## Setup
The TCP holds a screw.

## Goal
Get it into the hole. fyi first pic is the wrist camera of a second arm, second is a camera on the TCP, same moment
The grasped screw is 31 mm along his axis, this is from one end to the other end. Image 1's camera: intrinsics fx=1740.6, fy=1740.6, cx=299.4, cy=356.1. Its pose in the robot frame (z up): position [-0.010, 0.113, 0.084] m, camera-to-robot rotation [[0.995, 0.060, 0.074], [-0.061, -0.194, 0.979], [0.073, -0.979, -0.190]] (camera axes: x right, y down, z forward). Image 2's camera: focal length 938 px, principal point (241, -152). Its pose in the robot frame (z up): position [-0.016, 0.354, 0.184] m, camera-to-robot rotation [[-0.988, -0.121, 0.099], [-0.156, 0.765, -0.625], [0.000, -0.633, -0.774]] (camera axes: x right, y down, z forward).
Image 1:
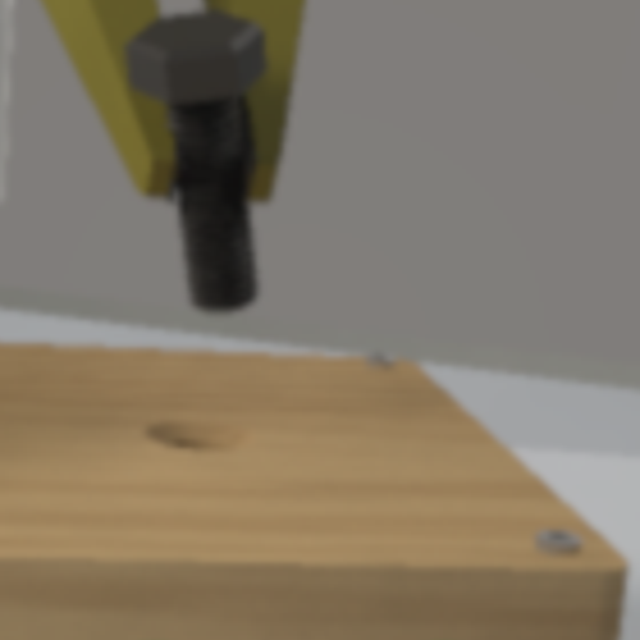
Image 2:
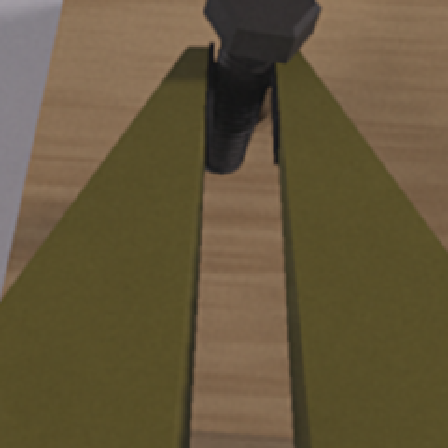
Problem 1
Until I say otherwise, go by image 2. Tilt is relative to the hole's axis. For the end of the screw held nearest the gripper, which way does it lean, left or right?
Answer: right
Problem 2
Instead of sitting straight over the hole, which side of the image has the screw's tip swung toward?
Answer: Left
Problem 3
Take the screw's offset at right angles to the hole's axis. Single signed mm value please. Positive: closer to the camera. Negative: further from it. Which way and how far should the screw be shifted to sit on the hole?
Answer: -14
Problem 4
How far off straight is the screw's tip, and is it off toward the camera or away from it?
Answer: 16.8°, toward the camera
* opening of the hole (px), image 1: (201, 435)
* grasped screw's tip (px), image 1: (224, 297)
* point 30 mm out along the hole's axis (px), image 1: (219, 146)
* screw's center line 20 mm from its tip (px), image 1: (205, 130)
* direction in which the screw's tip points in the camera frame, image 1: [0.08, 0.86, 0.50]
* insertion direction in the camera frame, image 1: [-0.07, 0.98, 0.19]
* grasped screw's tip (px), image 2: (217, 152)
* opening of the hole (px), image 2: (245, 97)
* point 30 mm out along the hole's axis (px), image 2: (246, 3)
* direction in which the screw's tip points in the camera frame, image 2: [-0.22, 0.81, 0.54]
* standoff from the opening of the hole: 12 mm
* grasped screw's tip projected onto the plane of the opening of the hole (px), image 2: (218, 183)
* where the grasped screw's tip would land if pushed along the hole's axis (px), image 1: (217, 405)
